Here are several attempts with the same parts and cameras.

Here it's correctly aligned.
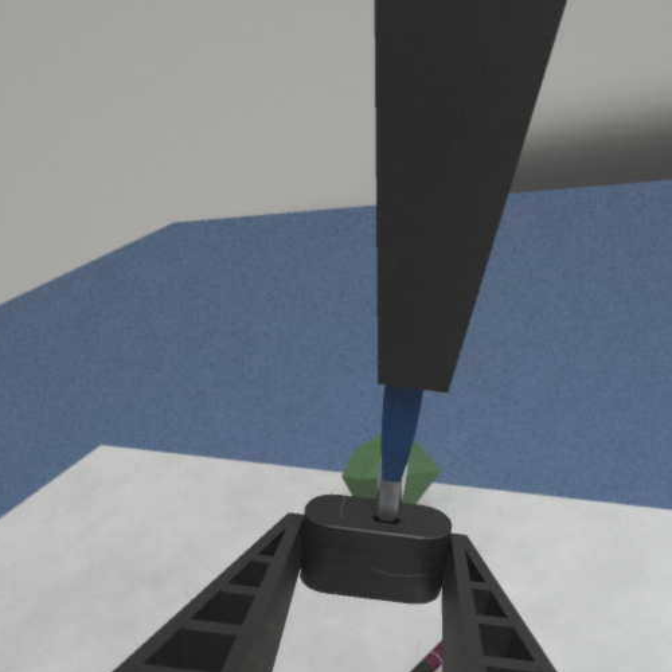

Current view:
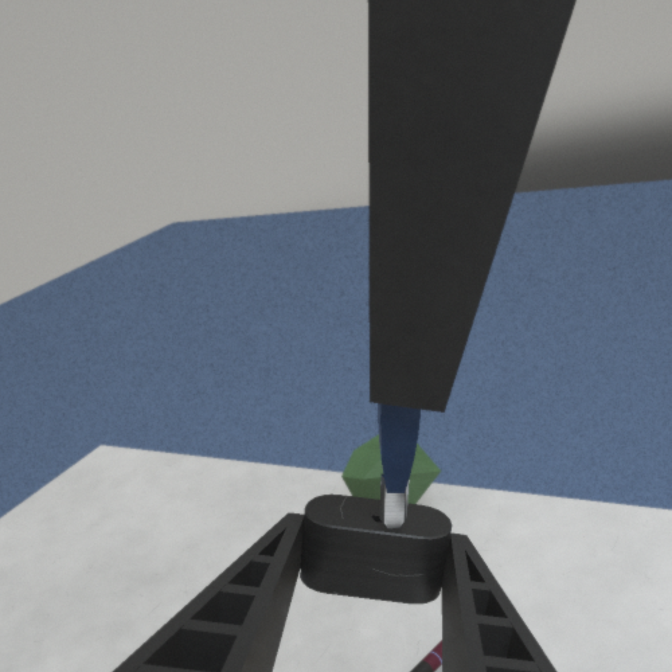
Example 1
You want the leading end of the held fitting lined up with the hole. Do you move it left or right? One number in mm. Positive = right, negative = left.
-2
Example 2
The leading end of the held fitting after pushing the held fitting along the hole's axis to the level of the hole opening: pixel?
(393, 528)

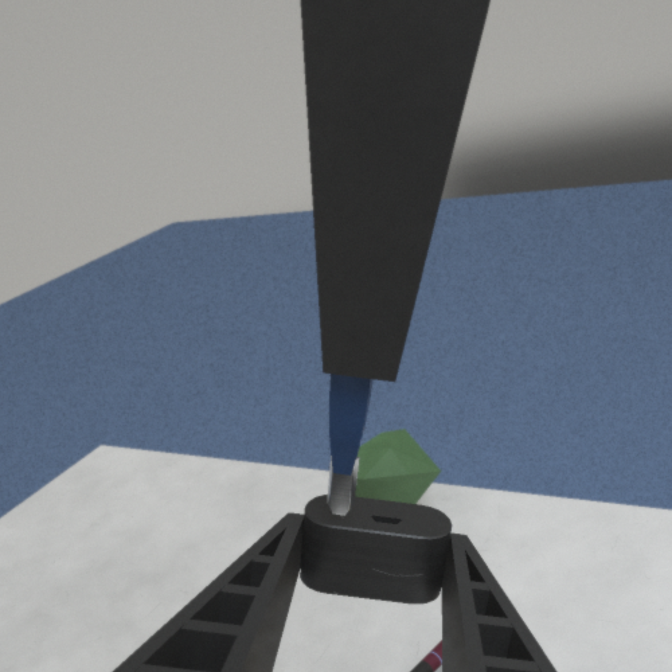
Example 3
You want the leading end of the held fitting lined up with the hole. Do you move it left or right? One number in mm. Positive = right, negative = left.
+9
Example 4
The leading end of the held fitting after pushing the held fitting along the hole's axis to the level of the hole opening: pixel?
(338, 522)
